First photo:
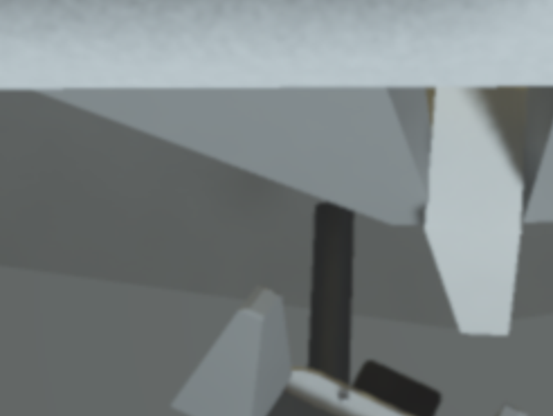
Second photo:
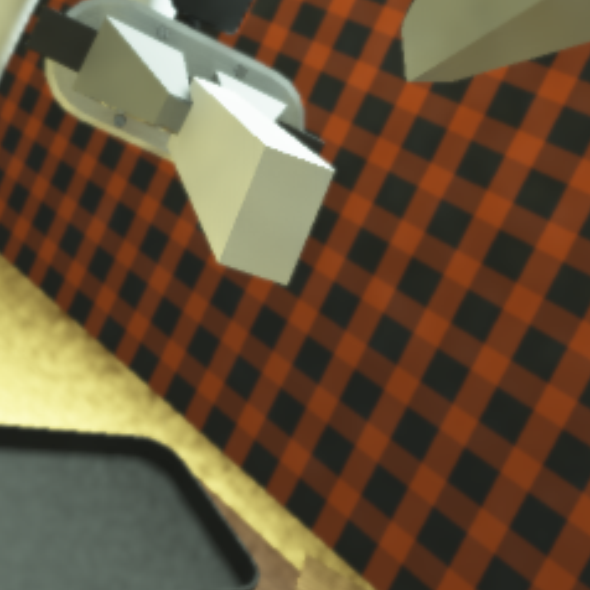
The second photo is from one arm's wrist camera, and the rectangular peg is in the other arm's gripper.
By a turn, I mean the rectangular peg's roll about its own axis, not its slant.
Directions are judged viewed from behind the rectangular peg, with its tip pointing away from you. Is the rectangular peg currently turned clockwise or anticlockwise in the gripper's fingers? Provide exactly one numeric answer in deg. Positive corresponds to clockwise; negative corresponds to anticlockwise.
5
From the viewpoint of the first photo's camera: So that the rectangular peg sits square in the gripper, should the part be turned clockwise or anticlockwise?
Anticlockwise
